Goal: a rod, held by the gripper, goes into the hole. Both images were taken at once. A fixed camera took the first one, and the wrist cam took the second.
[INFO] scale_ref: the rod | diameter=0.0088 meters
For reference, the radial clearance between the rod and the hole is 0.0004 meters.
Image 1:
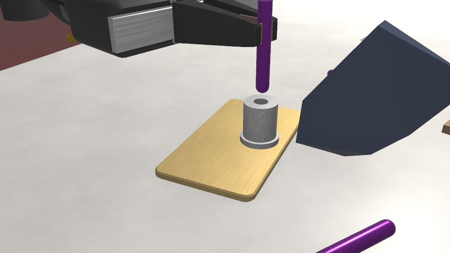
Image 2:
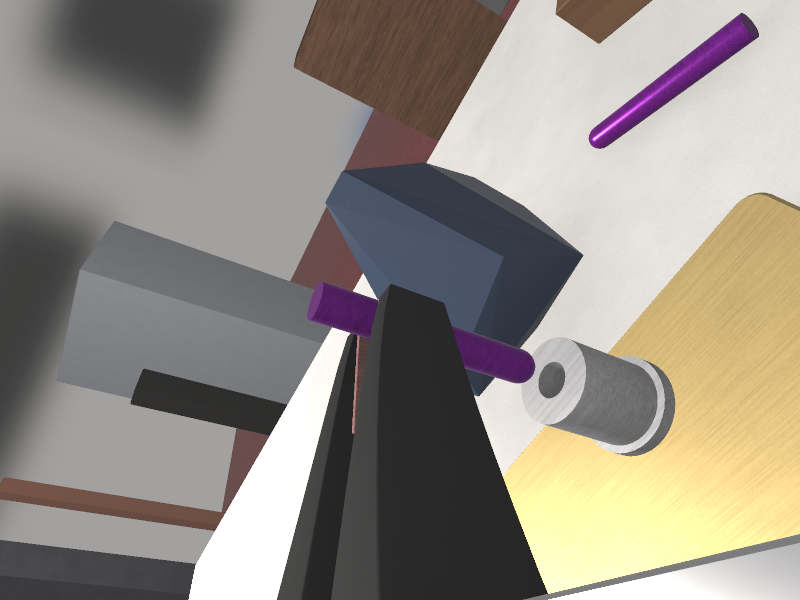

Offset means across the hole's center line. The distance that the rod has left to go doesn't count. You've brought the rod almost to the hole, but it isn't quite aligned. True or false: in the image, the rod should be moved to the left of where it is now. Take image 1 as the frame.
True
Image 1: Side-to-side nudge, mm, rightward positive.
-0.6 mm
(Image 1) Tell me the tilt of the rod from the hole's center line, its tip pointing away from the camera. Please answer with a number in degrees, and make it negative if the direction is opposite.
-1
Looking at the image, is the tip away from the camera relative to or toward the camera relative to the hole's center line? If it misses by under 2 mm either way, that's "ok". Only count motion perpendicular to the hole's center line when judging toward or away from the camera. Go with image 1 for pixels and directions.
ok
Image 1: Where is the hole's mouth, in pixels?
(260, 101)
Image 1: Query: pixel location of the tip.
(262, 92)
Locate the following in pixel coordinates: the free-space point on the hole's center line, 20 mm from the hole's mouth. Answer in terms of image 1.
(261, 73)
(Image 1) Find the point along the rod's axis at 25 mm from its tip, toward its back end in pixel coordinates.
(263, 55)
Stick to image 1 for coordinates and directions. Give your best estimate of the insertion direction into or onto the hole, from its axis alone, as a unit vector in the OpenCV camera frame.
[0.00, 0.88, 0.47]
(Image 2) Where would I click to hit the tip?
(530, 370)
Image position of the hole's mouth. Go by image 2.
(551, 379)
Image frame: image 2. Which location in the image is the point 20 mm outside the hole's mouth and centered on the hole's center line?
(489, 358)
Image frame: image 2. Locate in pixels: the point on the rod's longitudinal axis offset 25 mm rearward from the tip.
(448, 343)
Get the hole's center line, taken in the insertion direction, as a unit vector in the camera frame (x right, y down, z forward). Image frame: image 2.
[0.88, 0.32, 0.36]
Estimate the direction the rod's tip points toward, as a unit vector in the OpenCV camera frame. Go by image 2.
[0.88, 0.31, 0.36]
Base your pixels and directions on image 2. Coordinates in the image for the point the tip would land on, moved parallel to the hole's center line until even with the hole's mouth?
(550, 377)
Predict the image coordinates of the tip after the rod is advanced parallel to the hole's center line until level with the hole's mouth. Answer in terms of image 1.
(261, 101)
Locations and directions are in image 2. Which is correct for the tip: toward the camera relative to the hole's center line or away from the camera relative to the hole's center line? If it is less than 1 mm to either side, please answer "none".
none
